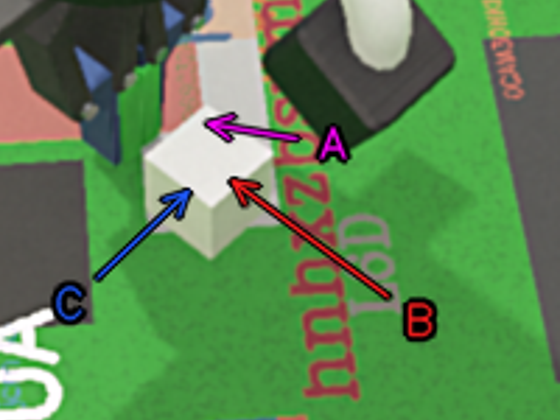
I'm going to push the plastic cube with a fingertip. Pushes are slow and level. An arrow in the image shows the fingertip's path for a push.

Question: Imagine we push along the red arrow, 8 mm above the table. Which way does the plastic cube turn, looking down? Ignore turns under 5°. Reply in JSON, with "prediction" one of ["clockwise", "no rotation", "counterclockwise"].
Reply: {"prediction": "counterclockwise"}
